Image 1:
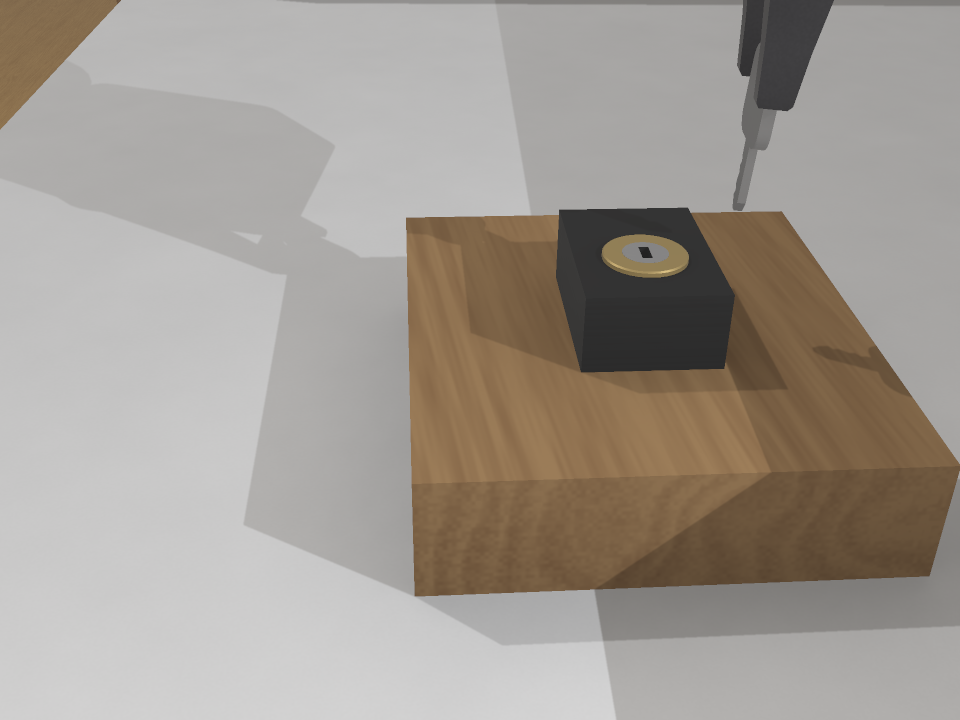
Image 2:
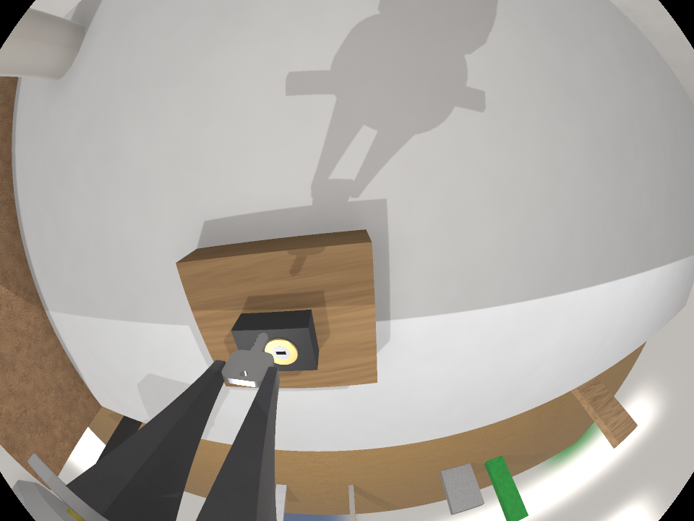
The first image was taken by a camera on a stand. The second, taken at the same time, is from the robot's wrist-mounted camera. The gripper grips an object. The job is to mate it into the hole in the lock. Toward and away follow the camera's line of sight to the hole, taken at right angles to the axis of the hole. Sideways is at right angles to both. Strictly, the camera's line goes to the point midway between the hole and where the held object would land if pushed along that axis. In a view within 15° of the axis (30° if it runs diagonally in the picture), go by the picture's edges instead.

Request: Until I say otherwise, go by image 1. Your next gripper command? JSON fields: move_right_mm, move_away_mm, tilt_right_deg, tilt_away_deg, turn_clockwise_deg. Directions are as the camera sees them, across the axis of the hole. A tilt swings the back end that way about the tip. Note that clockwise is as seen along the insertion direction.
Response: {"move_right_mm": -22.1, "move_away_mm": -8.8, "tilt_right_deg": -4, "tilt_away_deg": -2, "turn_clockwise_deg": -7}

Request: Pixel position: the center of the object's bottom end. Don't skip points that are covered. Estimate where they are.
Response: [737, 209]

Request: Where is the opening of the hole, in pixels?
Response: [645, 252]

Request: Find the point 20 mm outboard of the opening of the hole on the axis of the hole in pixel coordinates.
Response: [652, 180]

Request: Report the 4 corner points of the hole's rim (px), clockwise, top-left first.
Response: [638, 247], [648, 246], [653, 258], [642, 258]

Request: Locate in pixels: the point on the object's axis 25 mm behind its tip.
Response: [757, 116]

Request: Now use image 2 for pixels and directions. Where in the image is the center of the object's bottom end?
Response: [264, 334]

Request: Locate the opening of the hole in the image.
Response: [281, 353]

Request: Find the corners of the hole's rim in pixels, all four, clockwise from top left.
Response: [275, 351], [285, 351], [286, 354], [276, 354]

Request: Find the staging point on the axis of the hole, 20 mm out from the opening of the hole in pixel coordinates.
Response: [275, 374]

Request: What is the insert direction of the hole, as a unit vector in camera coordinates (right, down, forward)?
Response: [-0.04, -0.35, 0.94]

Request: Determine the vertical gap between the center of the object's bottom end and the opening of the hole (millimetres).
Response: 10.7 mm

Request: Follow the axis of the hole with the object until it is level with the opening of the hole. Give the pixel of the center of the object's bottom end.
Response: [268, 324]

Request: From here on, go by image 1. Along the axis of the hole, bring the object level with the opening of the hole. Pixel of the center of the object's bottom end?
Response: [732, 246]
